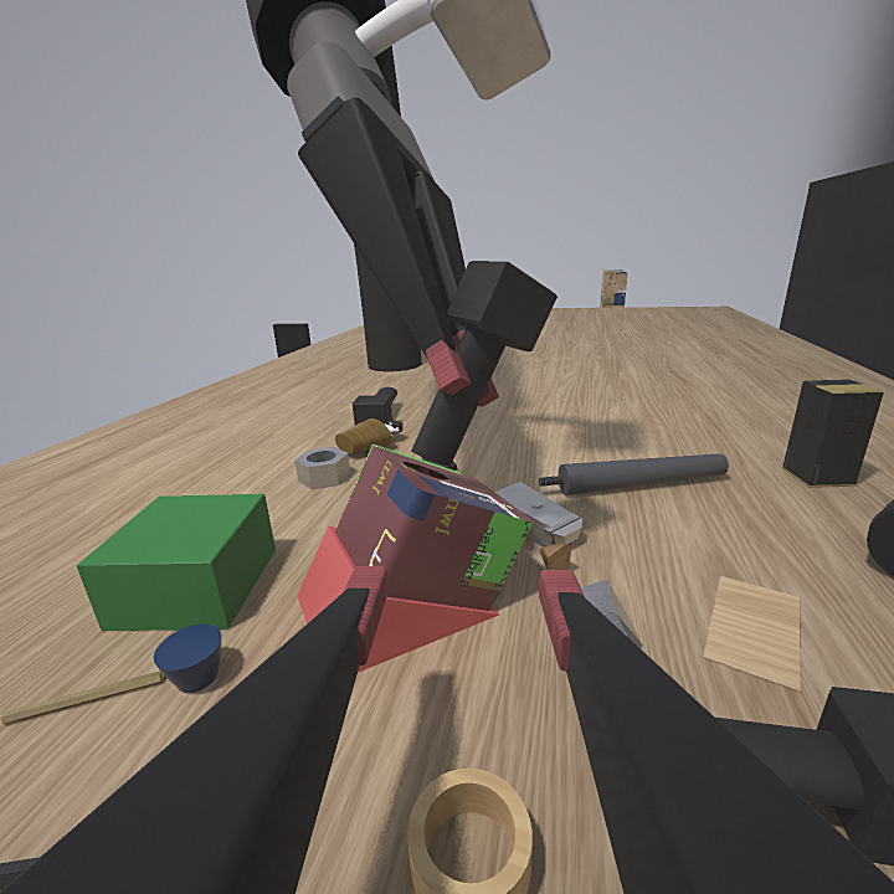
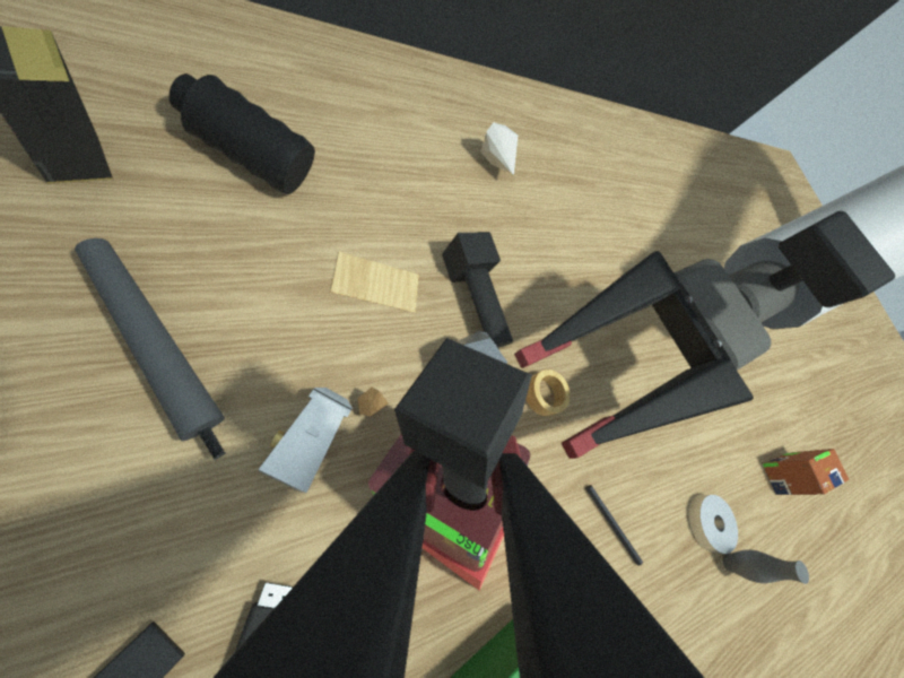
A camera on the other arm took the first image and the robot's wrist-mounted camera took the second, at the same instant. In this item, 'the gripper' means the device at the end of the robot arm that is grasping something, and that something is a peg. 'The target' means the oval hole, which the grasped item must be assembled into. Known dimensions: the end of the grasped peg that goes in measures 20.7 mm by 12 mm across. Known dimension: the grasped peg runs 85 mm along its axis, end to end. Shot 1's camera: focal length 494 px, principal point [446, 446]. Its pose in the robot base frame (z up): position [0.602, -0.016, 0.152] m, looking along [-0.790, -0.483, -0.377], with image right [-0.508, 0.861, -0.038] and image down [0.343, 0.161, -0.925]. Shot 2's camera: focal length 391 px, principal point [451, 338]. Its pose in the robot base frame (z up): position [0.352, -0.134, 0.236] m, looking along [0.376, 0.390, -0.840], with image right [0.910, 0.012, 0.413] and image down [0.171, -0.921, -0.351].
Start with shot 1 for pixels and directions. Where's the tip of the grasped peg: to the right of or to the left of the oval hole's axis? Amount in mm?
Left, 0.3 mm
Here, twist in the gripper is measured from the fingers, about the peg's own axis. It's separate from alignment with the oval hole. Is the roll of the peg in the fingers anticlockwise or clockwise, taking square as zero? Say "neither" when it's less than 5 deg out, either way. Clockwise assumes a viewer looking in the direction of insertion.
Clockwise
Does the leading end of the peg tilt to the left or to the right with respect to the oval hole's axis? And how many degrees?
0 deg
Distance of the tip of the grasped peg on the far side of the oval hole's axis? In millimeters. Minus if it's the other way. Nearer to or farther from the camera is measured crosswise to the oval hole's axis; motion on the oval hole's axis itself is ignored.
-0.3
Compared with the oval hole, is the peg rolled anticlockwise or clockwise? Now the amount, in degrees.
0 deg
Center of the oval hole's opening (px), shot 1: [426, 471]
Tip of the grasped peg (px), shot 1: [431, 458]
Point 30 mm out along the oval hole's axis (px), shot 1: [454, 409]
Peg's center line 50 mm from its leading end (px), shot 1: [478, 353]
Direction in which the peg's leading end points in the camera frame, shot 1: [-0.41, 0.90, 0.12]
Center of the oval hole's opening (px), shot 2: [463, 490]
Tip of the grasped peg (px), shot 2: [464, 486]
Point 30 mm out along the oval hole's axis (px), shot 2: [463, 467]
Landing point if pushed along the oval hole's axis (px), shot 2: [464, 491]
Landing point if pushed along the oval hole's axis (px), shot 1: [425, 470]
